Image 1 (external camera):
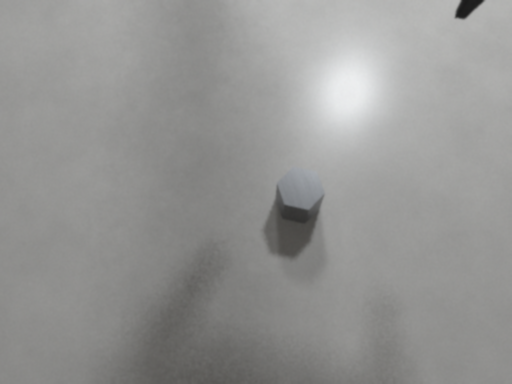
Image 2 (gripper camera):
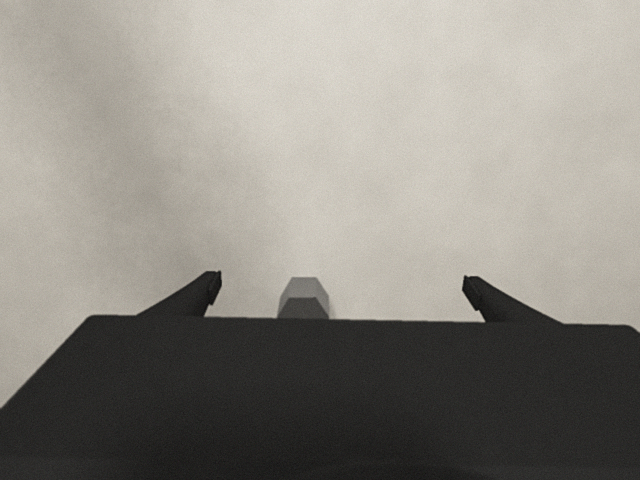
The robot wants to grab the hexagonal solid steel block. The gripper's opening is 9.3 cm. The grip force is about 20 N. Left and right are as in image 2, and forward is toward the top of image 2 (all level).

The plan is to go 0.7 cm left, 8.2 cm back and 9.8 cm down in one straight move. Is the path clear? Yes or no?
Yes
